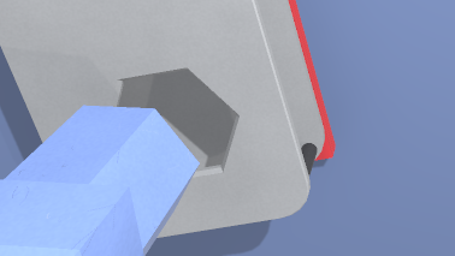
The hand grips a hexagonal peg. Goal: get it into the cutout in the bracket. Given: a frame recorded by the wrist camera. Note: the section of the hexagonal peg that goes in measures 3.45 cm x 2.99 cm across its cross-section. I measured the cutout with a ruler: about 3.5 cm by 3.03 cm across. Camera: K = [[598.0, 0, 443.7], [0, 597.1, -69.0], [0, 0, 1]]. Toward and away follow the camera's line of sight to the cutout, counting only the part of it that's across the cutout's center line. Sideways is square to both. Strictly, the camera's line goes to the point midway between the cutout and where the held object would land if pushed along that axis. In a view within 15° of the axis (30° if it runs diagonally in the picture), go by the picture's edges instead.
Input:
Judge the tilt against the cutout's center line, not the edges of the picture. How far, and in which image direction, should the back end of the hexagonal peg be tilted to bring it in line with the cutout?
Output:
2° to the right
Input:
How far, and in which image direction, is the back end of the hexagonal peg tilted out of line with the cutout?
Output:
2° to the left
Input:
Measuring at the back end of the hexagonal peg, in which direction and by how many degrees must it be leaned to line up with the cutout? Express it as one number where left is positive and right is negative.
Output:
-2°
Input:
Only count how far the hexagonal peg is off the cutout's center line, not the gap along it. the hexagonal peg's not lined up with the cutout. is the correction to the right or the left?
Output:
to the right
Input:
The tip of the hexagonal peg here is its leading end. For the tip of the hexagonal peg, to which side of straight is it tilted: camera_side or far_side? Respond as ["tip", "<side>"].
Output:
["tip", "camera_side"]
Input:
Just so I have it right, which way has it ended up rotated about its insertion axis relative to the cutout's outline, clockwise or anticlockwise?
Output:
Clockwise
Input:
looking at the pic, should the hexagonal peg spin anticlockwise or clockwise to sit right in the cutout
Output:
anticlockwise
